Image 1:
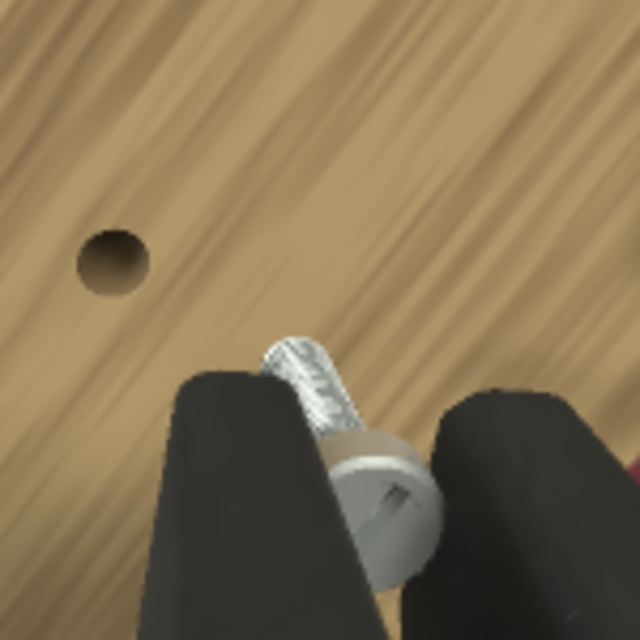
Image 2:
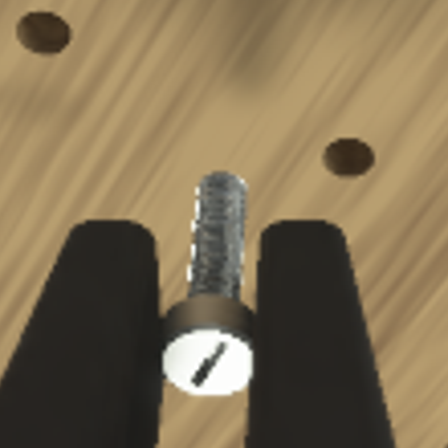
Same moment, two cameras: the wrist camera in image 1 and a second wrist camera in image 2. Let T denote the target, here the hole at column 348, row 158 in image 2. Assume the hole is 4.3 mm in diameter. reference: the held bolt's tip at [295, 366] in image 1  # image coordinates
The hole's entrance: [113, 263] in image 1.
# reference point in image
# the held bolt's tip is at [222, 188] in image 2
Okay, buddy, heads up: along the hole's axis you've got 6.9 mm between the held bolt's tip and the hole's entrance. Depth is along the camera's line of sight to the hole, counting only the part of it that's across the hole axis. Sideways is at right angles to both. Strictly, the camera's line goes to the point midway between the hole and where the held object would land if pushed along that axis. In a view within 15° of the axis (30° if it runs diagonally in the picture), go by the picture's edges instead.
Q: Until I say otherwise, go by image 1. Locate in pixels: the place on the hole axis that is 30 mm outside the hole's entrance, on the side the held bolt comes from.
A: [190, 502]
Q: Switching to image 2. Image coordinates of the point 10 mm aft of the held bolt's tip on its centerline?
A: [215, 276]
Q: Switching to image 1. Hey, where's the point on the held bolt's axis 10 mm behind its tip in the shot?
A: [332, 445]
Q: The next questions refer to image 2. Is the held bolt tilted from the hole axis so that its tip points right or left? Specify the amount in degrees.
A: 0°
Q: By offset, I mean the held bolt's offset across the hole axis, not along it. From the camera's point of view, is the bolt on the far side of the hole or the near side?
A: The near side
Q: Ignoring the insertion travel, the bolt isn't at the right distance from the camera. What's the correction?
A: Move it farther from the camera.
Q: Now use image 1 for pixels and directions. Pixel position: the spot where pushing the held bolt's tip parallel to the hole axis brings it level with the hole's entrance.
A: [272, 318]
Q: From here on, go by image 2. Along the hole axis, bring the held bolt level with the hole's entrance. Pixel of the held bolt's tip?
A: [226, 131]
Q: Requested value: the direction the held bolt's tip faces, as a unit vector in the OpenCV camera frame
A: [0.01, -0.69, 0.72]
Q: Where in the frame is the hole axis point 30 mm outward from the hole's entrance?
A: [345, 431]
